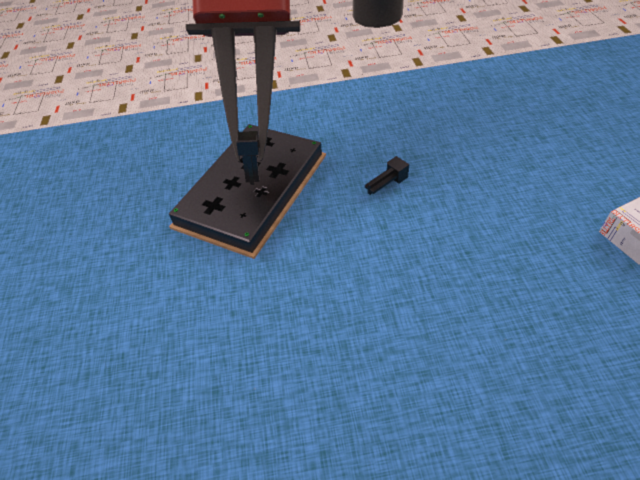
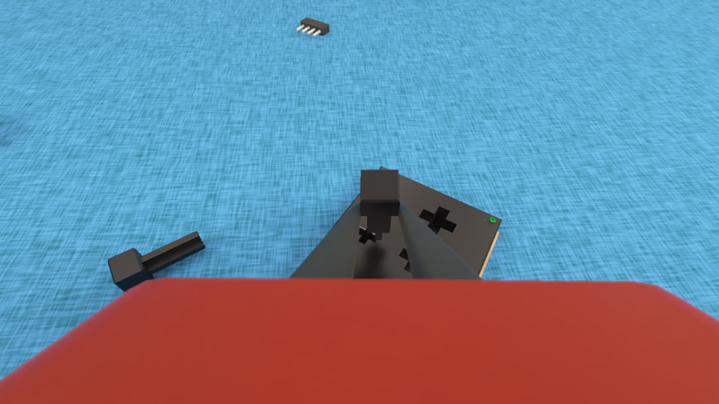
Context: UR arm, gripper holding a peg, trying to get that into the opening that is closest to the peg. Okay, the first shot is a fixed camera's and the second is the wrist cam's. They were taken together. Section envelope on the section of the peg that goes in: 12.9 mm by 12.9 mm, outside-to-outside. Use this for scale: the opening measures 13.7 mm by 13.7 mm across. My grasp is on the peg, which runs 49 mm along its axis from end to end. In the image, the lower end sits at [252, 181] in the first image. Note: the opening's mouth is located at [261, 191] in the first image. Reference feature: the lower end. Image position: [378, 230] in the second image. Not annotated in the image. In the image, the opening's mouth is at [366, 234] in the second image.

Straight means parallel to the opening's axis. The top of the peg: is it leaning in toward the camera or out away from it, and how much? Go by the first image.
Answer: Out away from the camera, 8 degrees

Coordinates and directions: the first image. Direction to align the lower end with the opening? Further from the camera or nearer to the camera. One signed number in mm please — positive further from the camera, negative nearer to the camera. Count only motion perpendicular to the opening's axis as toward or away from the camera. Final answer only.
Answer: -5.2

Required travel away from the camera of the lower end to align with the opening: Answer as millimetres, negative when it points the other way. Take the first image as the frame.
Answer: -5.2

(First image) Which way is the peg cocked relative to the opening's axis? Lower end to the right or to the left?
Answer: left

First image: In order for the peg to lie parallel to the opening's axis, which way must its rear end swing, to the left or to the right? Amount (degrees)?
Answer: left, 5°

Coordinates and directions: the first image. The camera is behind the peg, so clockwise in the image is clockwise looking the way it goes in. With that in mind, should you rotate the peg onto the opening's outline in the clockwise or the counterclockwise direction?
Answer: Rotate it in the clockwise direction.
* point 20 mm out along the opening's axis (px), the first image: [257, 176]
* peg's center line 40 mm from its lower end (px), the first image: [248, 144]
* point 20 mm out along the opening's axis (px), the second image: [368, 214]
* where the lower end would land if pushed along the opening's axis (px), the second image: [377, 240]
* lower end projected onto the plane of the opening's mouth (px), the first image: [254, 189]

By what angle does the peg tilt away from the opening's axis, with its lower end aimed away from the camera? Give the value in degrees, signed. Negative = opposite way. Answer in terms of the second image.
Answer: +9

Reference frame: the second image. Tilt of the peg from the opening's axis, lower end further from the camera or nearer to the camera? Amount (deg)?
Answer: further, 9°
